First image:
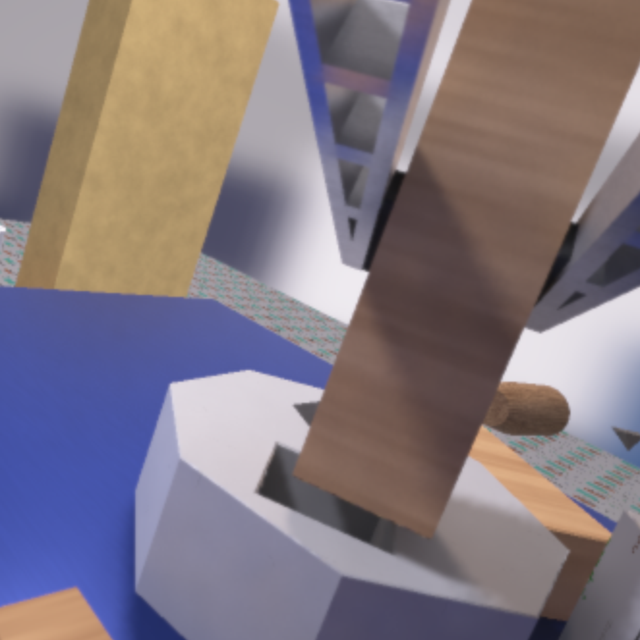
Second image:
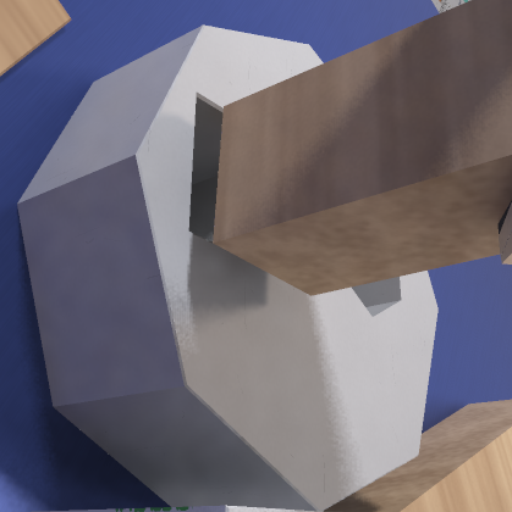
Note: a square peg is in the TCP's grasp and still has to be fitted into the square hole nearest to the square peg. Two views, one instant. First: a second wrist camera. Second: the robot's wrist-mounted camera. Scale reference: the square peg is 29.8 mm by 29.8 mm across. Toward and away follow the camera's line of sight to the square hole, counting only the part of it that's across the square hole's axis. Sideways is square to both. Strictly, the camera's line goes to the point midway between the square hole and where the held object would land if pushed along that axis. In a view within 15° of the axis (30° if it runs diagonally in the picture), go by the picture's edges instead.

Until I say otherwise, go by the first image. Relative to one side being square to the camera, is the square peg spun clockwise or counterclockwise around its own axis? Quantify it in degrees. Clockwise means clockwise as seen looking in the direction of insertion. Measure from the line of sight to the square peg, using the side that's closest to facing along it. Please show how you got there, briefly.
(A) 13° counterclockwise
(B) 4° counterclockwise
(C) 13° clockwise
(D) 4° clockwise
Across its tip, its midline runs from (305,453) to (426,507)
Square to the camera, that would run from (306,451) to (426,509)
So it's rolled about 4° counterclockwise
Final answer: B
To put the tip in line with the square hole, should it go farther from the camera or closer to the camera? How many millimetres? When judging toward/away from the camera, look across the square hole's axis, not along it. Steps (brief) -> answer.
The first image: tip at (364,479), square hole at (328,491)
The second image: tip at (265,202), square hole at (244,186)
Let g be the gap along the axis, d the offset away from the first image's camera, and s the offset to the right in the first image
s ≈ 6.2 mm
In the first image it looks 5.8 mm out along the axis: 0.91 g + 0.42 d - 0.01 s = 5.8
In the second image it looks 4.4 mm across the axis (down is positive): 0.62 d + 0.78 s = 4.4
Solving: g = 6.8 mm, d = -0.7 mm
Final answer: Farther, 0.7 mm
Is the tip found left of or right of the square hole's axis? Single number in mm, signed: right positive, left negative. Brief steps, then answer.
Tip at (364,479), square hole at (328,491)
Gap along the axis ≈ 6.9 mm
Pushed straight in, it lands at (353,505)
Its miss has a component of 28.3 px right
Scale that way ≈ 4.54 px/mm
Offset = 28.3 / 4.54 = 6.2 mm
Final answer: 6.2
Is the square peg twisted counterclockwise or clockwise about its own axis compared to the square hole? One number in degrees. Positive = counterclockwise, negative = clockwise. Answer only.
-3
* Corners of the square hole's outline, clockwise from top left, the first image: (278,442), (391,490), (393,554), (257,492)
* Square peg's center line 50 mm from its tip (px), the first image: (445,278)
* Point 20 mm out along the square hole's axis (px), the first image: (358,416)
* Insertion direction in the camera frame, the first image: [-0.29, 0.93, 0.20]
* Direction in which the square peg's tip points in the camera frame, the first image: [-0.29, 0.93, 0.20]
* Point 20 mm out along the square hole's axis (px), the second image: (322,159)
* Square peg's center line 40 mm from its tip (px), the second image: (449,143)
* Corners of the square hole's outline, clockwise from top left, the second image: (198,95), (287,150), (288,275), (191,230)
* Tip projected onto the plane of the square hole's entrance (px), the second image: (239,210)
